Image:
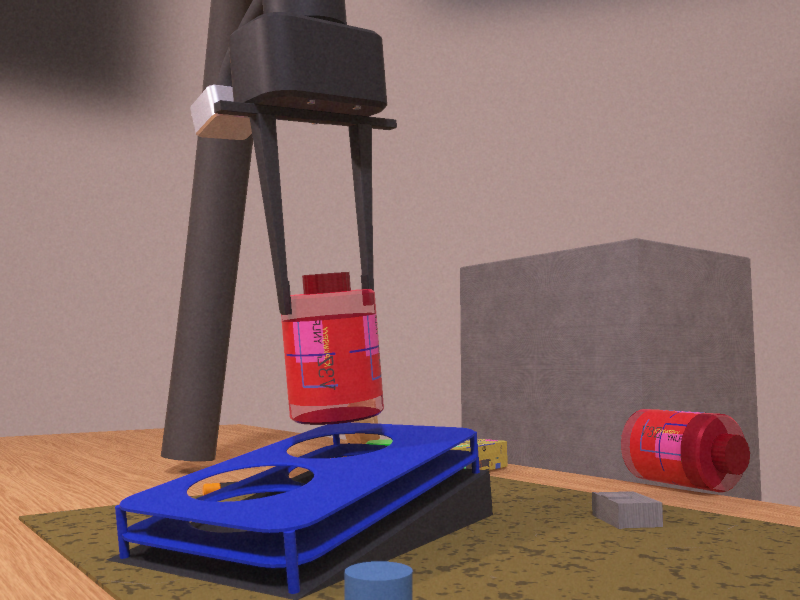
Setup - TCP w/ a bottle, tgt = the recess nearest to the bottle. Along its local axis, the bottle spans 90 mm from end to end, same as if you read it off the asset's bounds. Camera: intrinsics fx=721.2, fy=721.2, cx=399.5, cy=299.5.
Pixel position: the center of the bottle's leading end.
(337, 415)

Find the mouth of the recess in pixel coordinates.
(339, 443)

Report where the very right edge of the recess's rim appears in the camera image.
(392, 438)

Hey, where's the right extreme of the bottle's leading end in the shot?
(380, 410)

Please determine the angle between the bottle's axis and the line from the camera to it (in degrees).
79 deg

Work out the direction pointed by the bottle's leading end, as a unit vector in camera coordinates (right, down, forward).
[0.08, 1.00, 0.04]

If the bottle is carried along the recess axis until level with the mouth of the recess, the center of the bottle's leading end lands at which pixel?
(339, 443)

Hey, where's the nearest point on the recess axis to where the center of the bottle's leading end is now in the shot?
(337, 415)

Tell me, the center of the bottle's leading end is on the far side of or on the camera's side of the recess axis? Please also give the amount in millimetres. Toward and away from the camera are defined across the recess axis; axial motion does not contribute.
Hard to tell from this view: probably between 9 mm to the camera's side and 3 mm to the far side. A closer look or another angle would help.

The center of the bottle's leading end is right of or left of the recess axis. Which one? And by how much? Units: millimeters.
0 mm
